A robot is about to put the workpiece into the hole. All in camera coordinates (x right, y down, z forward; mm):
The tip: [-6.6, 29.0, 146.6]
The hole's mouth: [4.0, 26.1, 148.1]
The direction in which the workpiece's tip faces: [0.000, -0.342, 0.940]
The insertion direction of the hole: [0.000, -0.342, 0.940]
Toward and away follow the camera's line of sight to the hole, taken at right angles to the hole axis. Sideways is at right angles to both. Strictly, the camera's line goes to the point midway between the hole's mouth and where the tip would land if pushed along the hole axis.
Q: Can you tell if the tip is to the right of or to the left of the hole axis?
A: left

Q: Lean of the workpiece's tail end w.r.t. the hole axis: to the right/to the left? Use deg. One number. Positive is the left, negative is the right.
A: 0

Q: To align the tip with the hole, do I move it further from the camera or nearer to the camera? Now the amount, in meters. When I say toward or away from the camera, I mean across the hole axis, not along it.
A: 0.0024 m nearer
